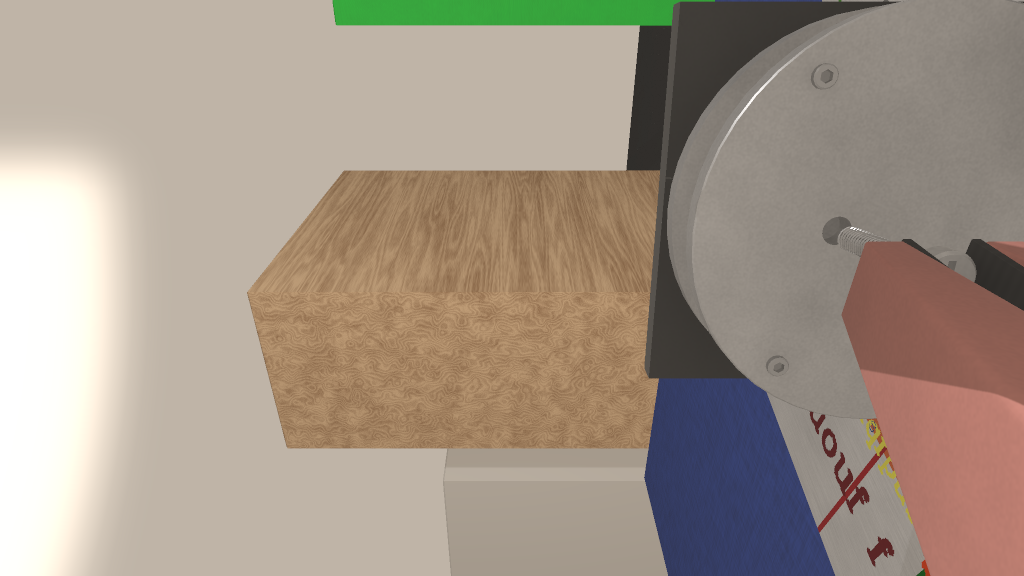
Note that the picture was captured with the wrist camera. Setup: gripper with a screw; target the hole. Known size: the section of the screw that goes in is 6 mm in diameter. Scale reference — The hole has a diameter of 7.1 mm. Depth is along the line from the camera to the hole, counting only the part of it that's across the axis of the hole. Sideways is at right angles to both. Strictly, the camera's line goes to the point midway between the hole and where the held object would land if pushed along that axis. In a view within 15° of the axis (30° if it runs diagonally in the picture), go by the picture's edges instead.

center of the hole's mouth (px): (836, 230)
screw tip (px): (849, 237)
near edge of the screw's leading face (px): (839, 233)
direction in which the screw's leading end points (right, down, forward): [-0.02, -0.32, 0.95]
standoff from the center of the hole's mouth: 3.2 mm
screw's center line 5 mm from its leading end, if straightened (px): (860, 243)
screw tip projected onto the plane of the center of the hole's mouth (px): (842, 234)
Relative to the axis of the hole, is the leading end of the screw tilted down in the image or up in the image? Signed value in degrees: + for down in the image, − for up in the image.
1.3
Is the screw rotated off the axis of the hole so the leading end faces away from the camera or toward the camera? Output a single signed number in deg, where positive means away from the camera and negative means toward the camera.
-1.0
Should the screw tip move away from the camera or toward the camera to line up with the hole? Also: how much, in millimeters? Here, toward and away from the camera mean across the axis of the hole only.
toward, 1.7 mm
